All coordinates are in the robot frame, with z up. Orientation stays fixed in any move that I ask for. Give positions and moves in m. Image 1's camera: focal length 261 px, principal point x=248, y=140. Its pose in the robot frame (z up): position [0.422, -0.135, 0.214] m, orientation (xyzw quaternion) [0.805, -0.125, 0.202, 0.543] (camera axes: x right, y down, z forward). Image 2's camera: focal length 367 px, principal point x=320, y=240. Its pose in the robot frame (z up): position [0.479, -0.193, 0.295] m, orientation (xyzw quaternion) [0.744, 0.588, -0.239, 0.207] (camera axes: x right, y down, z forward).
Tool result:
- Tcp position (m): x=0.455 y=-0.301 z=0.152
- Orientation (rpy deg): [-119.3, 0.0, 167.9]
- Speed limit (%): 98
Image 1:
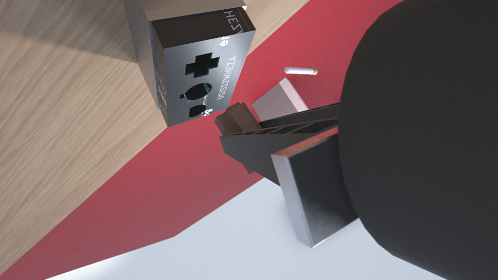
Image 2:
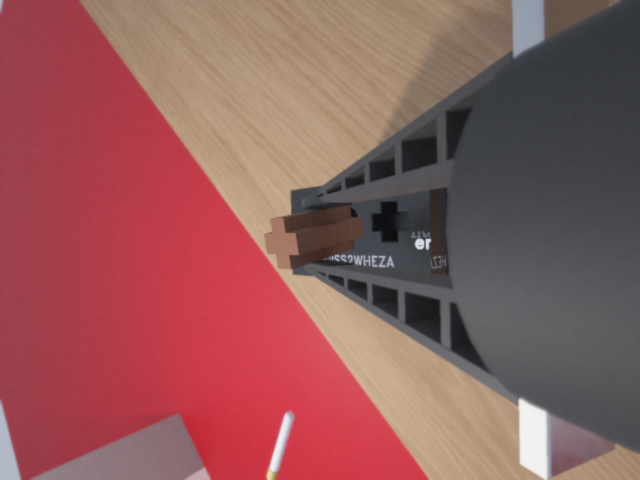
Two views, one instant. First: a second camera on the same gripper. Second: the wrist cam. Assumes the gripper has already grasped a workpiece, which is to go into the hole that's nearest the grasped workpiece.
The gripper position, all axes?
x=0.455 y=-0.301 z=0.152
